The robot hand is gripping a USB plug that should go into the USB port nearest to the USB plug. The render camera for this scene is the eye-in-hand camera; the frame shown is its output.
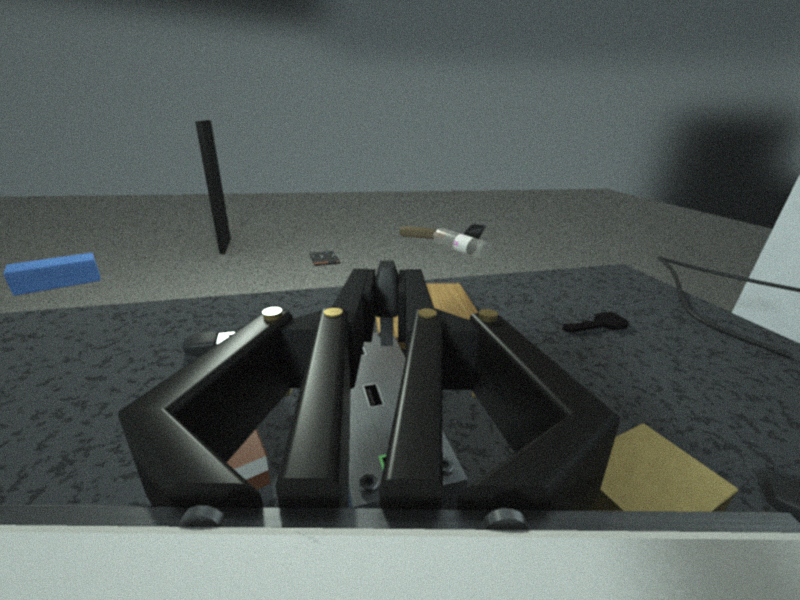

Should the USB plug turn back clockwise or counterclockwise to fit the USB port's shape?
counterclockwise
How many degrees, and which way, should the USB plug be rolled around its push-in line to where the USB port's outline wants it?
17° counterclockwise.
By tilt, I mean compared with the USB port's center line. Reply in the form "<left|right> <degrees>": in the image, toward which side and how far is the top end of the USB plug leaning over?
left 2
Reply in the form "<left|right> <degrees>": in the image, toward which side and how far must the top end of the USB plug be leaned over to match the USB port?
right 2
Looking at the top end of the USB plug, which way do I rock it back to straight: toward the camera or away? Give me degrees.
Toward the camera, 4°
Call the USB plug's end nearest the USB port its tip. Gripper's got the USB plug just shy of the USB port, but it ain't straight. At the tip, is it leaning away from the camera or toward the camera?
Toward
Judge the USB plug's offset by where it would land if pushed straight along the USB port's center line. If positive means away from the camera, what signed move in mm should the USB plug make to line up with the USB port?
-5.5 mm
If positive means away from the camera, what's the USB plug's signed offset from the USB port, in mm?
+5.5 mm
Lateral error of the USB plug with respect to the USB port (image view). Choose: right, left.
Right
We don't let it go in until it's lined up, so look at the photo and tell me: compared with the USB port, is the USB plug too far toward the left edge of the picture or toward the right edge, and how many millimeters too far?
Toward the right edge, 5.0 mm
